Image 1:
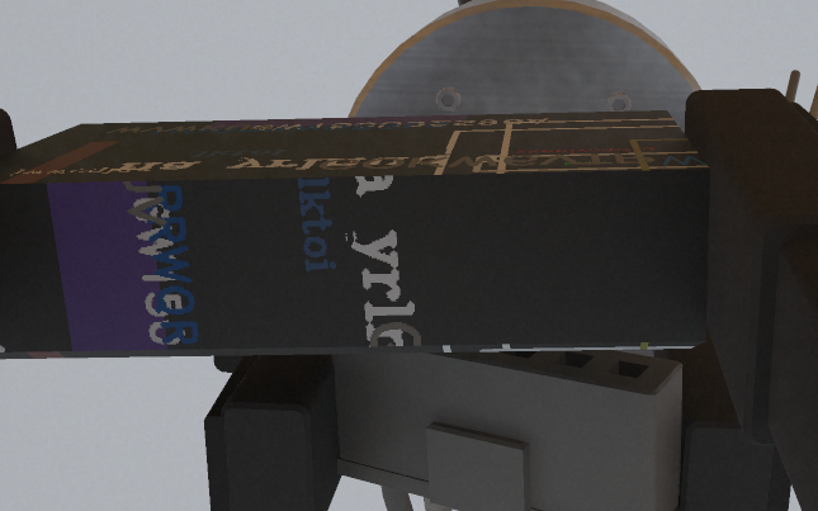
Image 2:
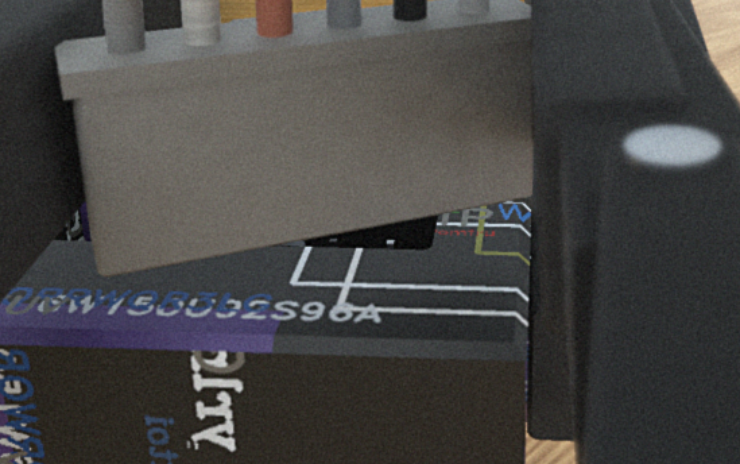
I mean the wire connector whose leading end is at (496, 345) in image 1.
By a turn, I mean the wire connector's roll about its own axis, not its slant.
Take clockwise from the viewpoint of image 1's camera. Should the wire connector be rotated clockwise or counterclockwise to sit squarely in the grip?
Counterclockwise
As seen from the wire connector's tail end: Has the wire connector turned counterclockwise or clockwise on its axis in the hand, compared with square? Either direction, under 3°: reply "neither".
Counterclockwise
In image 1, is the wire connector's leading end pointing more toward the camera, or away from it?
Toward
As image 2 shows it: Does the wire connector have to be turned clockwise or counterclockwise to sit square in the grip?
Clockwise
